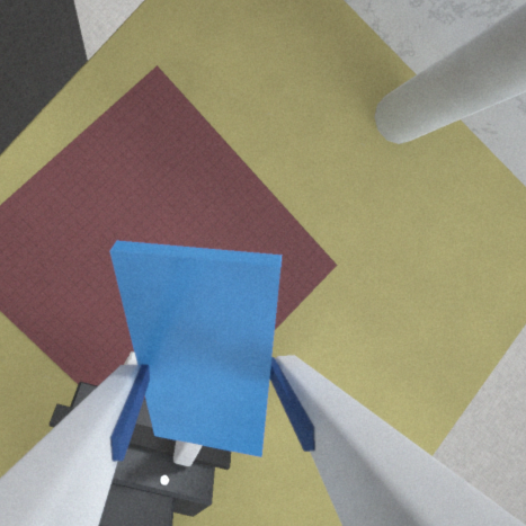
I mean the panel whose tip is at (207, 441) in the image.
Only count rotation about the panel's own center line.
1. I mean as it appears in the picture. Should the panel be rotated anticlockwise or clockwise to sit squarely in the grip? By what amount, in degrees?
Anticlockwise, 14.5°
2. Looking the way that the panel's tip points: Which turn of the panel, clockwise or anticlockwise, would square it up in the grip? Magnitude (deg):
Anticlockwise, 14.5°
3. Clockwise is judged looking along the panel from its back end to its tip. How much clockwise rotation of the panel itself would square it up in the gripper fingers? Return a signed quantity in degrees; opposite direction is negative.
-14.5
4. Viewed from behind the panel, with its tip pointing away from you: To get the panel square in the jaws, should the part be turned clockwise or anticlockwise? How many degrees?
Anticlockwise, 14.5°
